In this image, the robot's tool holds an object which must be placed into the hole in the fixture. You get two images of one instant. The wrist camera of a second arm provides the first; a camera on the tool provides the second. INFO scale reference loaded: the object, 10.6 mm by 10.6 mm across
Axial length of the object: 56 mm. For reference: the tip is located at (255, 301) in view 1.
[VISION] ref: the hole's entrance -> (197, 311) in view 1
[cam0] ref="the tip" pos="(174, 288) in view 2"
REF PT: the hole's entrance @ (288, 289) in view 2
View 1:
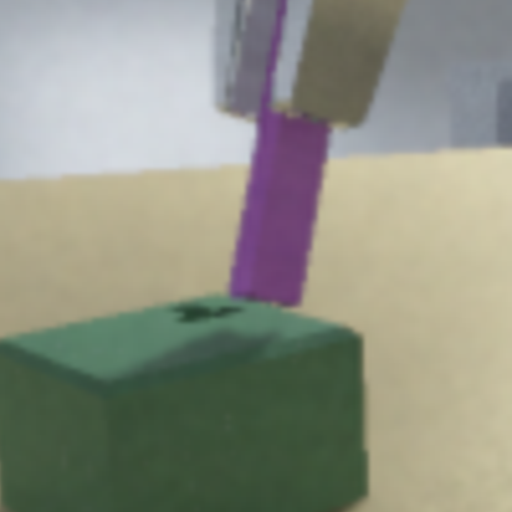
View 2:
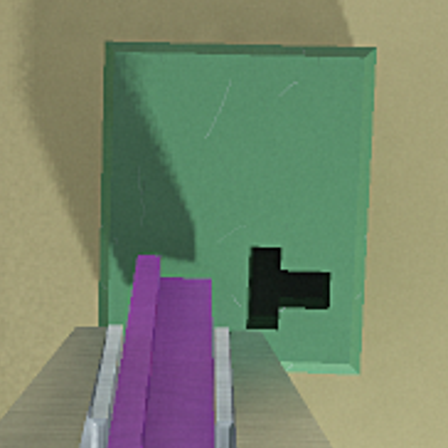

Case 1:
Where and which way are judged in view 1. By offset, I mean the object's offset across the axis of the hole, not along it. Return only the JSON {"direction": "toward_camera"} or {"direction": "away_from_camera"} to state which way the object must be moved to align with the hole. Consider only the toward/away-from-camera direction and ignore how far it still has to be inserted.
{"direction": "away_from_camera"}

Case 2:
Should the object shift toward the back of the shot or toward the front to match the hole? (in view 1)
Toward the back

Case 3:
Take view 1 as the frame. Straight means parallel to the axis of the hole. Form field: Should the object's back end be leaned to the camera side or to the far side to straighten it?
The back end should be leaned 15.1° to the camera side.

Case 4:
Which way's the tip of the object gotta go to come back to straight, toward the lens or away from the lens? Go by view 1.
Away

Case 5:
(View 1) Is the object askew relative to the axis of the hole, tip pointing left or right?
left

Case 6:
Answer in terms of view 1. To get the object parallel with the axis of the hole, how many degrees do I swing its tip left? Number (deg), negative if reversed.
-13.6

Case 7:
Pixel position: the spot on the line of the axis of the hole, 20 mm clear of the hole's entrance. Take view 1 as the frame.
(190, 194)

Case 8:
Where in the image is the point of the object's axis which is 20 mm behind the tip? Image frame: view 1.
(276, 179)

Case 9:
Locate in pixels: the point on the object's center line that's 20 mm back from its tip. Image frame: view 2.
(170, 349)

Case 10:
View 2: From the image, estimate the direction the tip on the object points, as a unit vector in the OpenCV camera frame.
[0.00, -0.44, 0.90]

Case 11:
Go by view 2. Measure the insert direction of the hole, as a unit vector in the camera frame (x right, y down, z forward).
[0.07, -0.11, 0.99]

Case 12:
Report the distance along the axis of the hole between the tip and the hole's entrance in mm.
4 mm

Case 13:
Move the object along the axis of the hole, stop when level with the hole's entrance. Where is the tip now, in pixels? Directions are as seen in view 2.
(177, 287)

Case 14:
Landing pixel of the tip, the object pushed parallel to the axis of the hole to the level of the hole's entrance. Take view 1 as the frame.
(256, 326)

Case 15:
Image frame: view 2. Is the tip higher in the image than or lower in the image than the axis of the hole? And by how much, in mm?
0 mm

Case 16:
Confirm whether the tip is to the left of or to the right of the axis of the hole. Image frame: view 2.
left

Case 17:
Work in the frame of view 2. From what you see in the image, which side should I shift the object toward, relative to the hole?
The right
